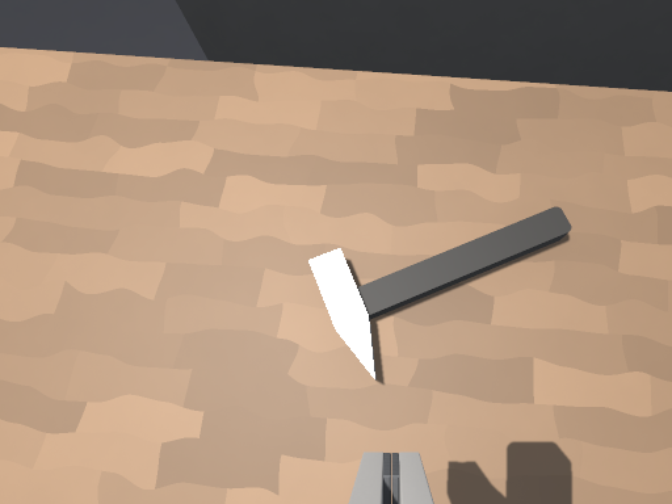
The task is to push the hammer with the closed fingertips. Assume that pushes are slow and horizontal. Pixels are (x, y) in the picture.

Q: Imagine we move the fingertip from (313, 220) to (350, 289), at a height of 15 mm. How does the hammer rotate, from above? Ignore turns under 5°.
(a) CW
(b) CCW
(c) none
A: c
